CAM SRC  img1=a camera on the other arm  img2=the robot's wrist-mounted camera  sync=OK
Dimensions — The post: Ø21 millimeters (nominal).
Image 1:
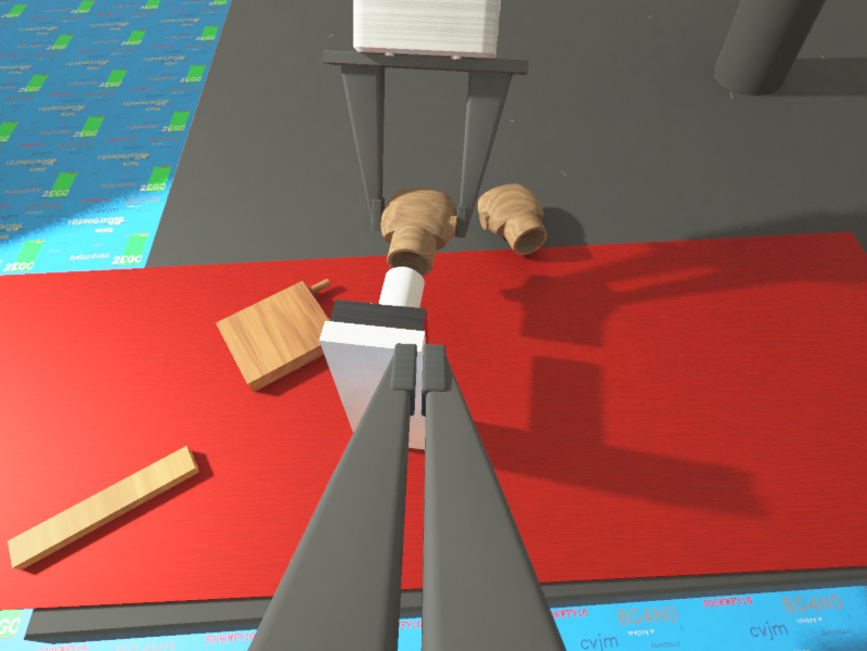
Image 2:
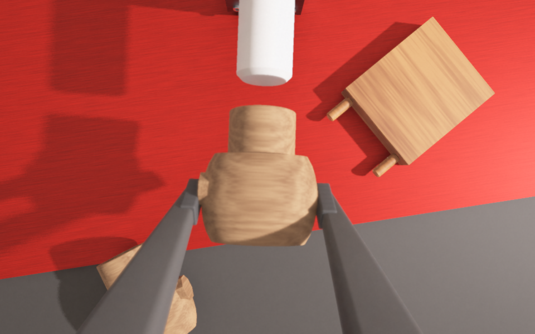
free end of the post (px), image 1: (405, 277)
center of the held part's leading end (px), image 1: (409, 263)
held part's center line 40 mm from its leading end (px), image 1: (420, 210)
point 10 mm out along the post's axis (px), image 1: (408, 263)
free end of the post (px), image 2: (264, 80)
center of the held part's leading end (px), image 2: (262, 113)
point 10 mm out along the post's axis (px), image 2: (263, 106)
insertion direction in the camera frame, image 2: [0.04, -1.00, 0.00]
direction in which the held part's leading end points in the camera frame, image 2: [0.04, -1.00, 0.06]
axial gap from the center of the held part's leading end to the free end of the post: 12.0 mm
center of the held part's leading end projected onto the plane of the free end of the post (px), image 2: (263, 82)
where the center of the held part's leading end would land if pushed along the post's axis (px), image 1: (406, 280)

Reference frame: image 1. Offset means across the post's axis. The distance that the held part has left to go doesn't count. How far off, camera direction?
2.2 mm too far from the camera.

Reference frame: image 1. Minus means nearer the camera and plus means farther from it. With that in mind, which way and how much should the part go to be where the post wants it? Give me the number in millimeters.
-2.2 mm

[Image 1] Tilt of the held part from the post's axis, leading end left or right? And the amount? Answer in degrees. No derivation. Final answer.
right, 1°

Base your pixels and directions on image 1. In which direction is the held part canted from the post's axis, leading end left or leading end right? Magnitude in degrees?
right, 1°

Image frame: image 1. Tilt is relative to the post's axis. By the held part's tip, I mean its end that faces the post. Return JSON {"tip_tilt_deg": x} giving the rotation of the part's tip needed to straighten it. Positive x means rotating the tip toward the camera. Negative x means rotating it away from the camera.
{"tip_tilt_deg": 3}

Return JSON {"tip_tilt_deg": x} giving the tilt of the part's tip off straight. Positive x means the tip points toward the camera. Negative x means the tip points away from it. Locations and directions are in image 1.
{"tip_tilt_deg": -3}

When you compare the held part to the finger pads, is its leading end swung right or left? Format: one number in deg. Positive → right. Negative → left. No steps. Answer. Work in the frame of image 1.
0

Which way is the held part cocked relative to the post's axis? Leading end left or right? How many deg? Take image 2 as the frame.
0°

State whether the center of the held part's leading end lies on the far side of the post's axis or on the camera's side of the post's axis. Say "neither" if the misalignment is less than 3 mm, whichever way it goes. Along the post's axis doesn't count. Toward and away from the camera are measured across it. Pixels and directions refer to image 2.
neither

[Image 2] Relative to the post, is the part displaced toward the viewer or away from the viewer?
Away from the viewer
